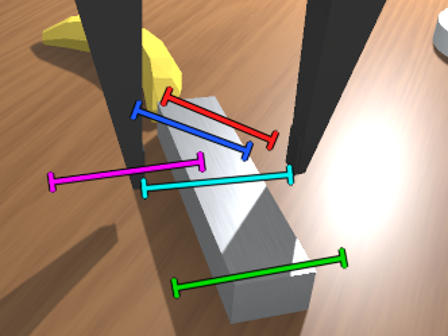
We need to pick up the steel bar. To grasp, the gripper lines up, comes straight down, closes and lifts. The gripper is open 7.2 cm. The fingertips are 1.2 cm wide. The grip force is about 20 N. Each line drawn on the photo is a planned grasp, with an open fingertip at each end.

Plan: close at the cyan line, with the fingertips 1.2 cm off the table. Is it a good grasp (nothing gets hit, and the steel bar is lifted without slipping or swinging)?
Yes.
